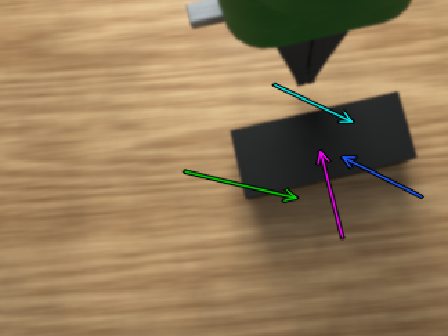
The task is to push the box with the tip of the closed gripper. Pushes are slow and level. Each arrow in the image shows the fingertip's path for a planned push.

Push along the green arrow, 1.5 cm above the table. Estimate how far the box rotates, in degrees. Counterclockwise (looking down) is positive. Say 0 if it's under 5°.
22
